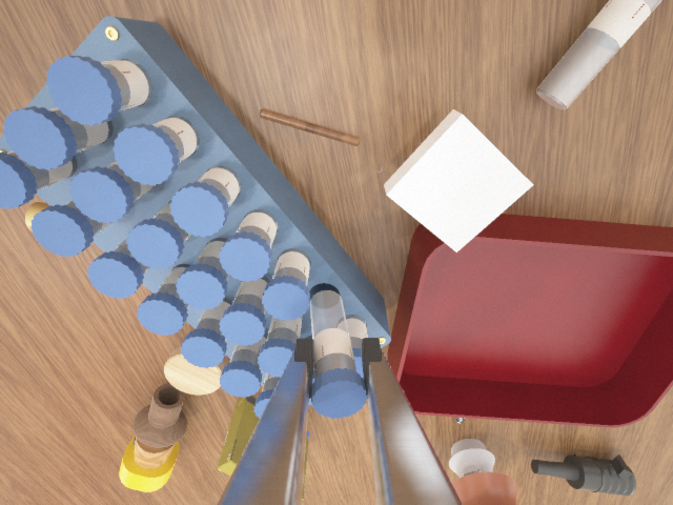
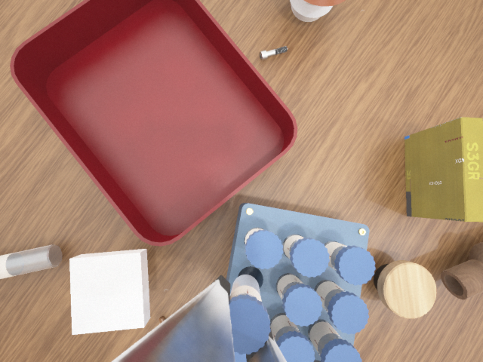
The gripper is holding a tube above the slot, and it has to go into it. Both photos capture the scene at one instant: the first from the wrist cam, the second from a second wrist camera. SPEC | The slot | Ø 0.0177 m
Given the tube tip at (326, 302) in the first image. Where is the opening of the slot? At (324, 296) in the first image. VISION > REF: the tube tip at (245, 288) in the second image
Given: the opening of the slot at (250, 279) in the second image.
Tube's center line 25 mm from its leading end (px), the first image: (330, 335)
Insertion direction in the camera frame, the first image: [0.02, -0.49, 0.87]
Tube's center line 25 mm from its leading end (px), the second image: (245, 299)
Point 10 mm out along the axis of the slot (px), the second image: (251, 284)
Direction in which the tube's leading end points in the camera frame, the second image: [0.04, 0.15, 0.99]
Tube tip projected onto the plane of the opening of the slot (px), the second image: (244, 282)
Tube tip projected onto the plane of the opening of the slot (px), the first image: (326, 290)

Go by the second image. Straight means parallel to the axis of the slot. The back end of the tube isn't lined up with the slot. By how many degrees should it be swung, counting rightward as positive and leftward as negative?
+3°

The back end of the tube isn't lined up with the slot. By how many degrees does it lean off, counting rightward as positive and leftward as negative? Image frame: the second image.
-3°

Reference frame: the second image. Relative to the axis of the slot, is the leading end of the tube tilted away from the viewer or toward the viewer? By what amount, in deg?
Away, 6 deg

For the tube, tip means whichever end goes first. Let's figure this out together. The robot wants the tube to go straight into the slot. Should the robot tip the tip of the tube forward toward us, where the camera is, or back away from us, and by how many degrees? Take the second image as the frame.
Forward toward us, 6 degrees.

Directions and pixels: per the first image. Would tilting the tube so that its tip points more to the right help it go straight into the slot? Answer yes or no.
yes

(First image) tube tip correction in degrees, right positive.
7
